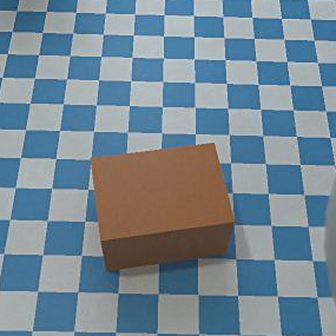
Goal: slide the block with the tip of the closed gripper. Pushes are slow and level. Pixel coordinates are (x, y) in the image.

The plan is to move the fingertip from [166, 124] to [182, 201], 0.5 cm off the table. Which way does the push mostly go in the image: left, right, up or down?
down

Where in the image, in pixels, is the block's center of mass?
[160, 207]

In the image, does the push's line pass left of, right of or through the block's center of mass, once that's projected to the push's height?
Right of it

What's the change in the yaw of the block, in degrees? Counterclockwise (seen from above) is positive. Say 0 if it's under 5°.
-29
